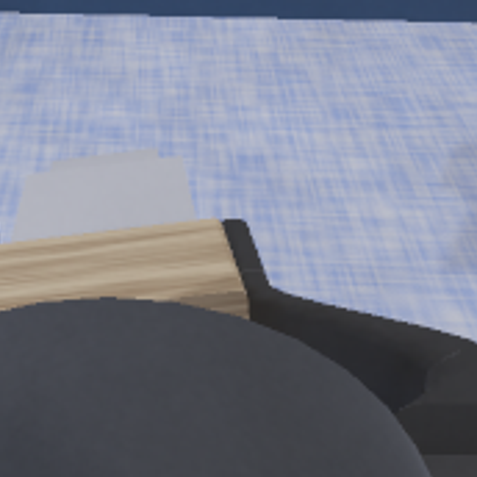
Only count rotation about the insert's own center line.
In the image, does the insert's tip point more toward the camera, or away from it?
Away
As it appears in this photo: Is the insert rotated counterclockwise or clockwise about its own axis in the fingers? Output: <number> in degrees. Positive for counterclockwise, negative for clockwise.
8
